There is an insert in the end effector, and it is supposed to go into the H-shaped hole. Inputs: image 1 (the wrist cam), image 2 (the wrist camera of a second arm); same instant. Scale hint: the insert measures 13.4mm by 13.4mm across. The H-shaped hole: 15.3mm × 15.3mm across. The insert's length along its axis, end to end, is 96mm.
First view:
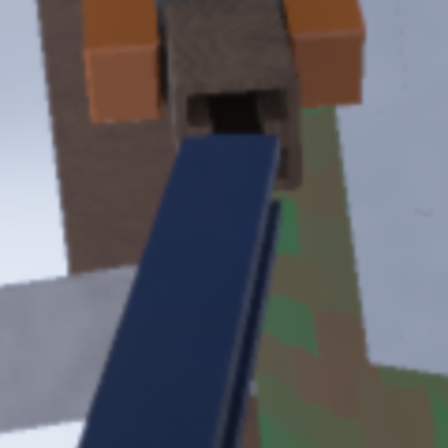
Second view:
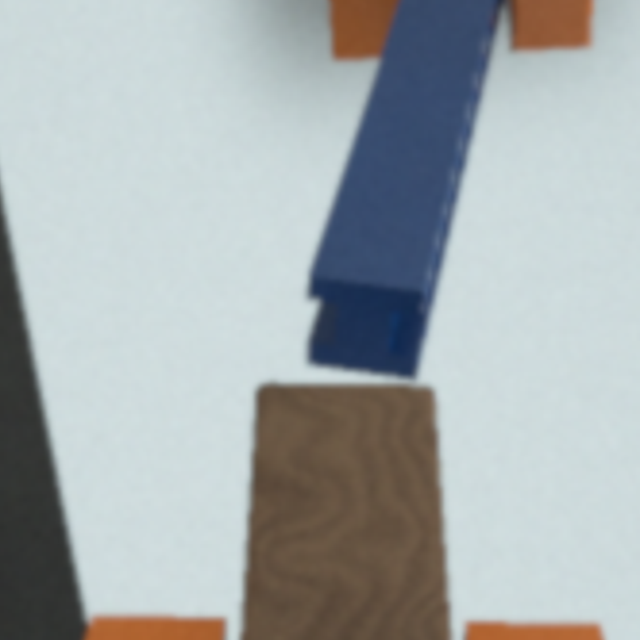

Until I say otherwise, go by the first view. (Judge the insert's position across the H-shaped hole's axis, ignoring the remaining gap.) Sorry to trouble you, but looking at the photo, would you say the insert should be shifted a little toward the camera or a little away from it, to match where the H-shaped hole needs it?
away

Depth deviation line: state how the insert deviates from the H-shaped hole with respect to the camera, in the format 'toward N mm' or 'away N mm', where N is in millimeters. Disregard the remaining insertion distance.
toward 2 mm

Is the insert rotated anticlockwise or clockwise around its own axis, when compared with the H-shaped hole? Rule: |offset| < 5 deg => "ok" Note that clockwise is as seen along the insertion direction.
ok

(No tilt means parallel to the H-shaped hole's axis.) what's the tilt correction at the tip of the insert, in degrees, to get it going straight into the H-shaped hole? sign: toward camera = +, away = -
+2.3°

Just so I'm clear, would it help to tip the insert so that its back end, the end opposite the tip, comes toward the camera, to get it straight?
No

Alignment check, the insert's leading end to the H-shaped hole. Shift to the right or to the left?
Right

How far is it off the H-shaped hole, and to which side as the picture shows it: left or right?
2 mm to the left

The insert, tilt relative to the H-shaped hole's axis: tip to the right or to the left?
Right

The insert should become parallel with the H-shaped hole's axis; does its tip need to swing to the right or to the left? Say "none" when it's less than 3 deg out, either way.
Left
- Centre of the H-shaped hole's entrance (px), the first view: (238,137)
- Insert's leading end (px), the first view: (232,178)
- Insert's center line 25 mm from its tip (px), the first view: (211,260)
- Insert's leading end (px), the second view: (363,329)
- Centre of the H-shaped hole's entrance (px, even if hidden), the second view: (344,450)
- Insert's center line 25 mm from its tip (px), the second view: (396,209)
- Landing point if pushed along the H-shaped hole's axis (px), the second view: (364,436)
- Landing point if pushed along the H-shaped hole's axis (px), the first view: (223,125)
